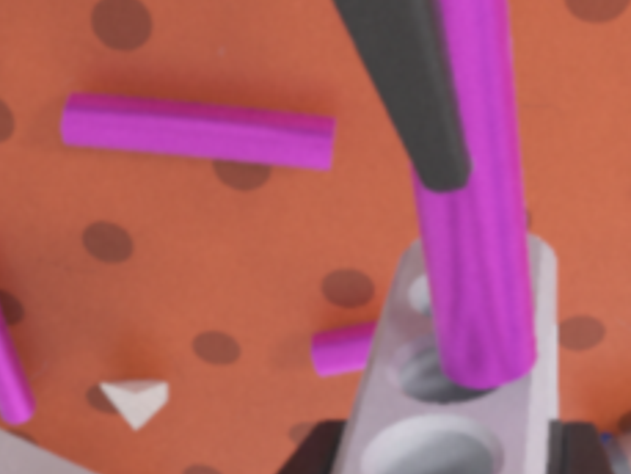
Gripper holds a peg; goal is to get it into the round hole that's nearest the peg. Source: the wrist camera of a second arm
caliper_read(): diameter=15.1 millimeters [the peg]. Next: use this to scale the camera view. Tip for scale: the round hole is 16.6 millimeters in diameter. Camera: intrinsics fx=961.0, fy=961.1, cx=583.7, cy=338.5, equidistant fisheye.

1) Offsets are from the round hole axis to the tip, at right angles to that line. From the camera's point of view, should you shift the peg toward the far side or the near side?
The far side
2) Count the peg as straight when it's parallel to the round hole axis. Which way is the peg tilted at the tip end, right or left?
Right
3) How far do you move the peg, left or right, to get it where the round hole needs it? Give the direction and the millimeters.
6 mm left
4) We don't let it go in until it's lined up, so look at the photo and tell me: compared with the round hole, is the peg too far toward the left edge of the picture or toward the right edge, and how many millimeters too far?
Toward the right edge, 6 mm
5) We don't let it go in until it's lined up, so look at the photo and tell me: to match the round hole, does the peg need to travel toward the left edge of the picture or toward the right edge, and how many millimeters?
Toward the left edge, 6 mm
